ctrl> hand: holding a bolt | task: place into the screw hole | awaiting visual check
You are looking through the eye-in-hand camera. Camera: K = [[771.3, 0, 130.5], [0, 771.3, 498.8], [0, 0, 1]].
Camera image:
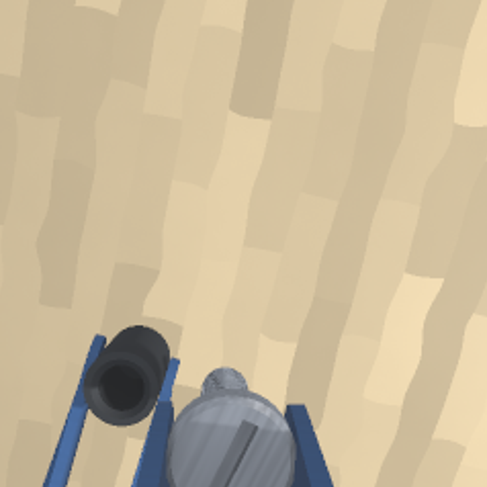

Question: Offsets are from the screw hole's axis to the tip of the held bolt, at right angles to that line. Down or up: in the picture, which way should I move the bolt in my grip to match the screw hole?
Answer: down
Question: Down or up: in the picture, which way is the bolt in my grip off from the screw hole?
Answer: up
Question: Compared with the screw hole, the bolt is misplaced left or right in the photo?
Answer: Right
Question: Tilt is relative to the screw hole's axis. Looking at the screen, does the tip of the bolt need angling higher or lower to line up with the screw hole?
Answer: Higher
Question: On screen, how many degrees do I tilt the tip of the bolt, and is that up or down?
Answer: 2.4°, up
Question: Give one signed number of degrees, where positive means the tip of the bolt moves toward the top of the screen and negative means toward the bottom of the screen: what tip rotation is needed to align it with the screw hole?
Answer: 2.4
